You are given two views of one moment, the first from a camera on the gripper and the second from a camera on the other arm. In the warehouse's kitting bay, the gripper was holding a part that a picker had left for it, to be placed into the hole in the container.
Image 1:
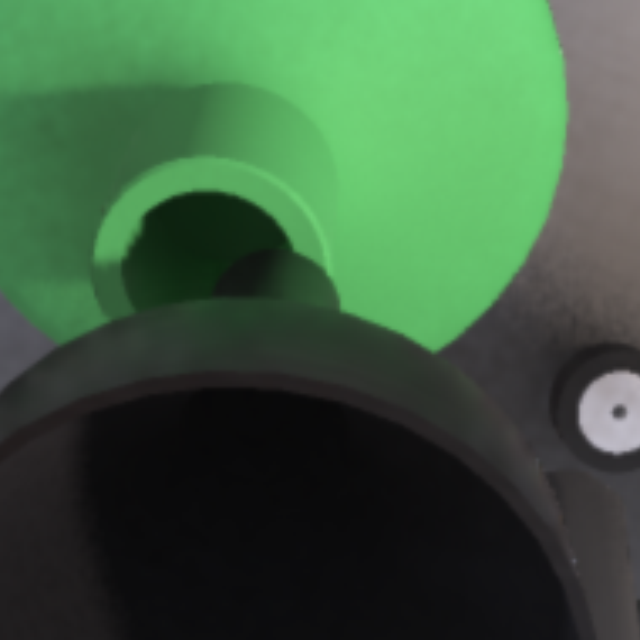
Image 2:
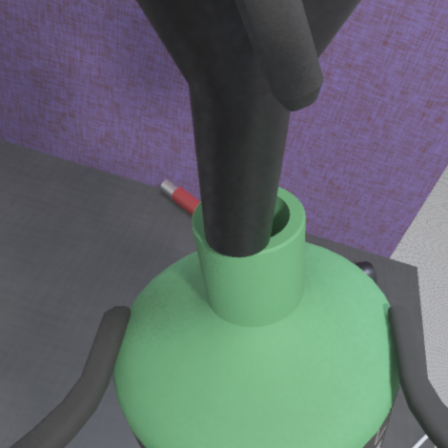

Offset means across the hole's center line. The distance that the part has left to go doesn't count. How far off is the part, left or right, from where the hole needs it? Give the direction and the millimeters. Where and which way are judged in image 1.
5.8 mm right
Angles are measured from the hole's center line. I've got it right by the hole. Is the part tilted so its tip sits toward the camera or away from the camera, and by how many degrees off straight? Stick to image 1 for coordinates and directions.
Tip away from the camera, 6°
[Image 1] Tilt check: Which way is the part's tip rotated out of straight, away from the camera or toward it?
The tip is rotated 6° away from the camera.
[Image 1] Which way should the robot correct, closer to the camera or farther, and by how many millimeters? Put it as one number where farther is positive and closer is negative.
-2.0 mm
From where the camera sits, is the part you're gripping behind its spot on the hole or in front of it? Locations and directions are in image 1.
Behind
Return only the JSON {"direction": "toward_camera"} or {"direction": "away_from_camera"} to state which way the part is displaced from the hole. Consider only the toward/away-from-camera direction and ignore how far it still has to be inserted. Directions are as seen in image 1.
{"direction": "away_from_camera"}
